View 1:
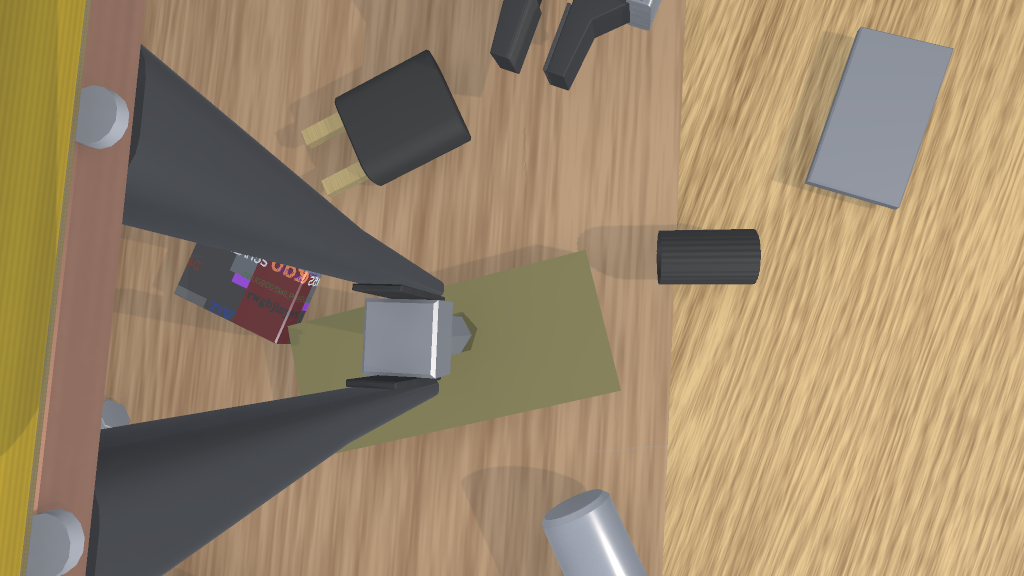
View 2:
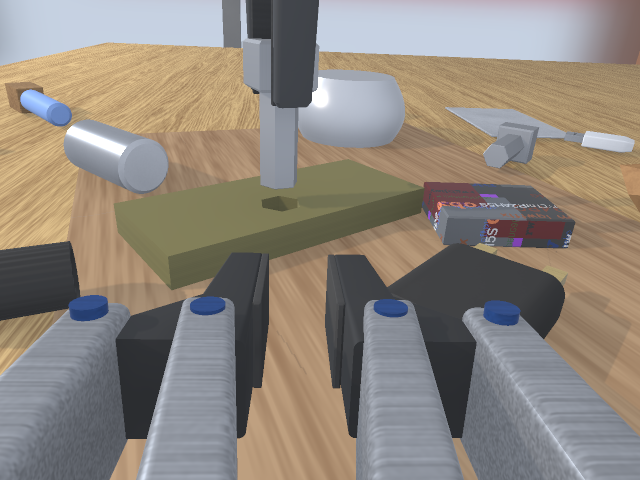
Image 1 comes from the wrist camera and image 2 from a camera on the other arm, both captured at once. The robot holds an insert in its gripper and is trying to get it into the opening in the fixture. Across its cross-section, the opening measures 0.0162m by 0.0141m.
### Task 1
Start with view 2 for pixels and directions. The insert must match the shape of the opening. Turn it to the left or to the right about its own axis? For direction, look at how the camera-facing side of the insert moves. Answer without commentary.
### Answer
right

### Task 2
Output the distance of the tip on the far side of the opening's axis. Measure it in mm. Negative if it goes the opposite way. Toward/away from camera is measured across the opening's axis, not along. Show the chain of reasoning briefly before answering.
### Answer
View 2: tip at (278, 183), opening at (280, 203)
View 1: tip at (451, 334), opening at (455, 333)
Let g be the gap along the axis, d the offset away from view 2's camera, and s the offset to the right in view 2
s ≈ -0.7 mm
In view 2 it looks 7.3 mm out along the axis: 0.93 g + 0.37 d = 7.3
In view 1 it looks 0.4 mm across the axis (down is positive): 0.95 d - 0.32 s = 0.4
Solving: g = 7.8 mm, d = 0.2 mm
=> 0.2
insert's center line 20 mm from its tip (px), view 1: (433, 335)
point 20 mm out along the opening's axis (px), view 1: (439, 332)
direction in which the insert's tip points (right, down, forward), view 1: [0.17, 0.06, 0.98]
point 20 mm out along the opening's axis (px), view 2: (281, 152)
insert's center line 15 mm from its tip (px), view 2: (279, 144)
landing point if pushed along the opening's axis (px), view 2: (278, 203)
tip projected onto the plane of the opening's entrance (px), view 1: (457, 334)
